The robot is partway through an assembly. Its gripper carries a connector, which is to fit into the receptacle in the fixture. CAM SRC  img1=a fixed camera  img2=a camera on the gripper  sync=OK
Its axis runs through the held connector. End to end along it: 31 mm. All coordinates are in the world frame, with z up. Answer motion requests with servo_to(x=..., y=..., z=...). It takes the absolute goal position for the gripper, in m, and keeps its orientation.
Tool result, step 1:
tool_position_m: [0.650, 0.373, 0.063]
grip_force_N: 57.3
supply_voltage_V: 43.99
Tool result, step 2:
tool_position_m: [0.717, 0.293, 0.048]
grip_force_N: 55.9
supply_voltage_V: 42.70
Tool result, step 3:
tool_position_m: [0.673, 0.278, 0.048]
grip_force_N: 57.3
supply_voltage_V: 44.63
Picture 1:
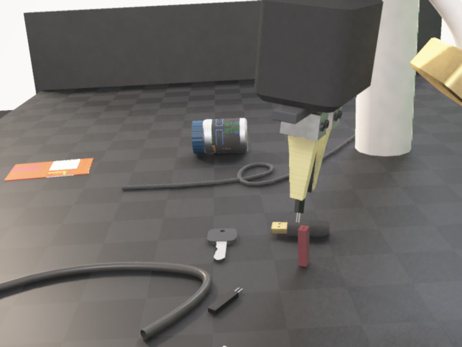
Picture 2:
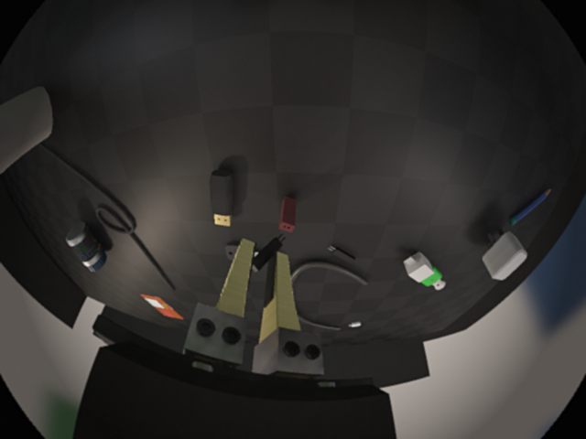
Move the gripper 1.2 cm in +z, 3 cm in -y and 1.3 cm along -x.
servo_to(x=0.660, y=0.248, z=0.060)
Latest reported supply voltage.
44.63 V
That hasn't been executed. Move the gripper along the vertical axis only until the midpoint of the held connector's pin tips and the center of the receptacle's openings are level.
servo_to(x=0.673, y=0.278, z=0.044)
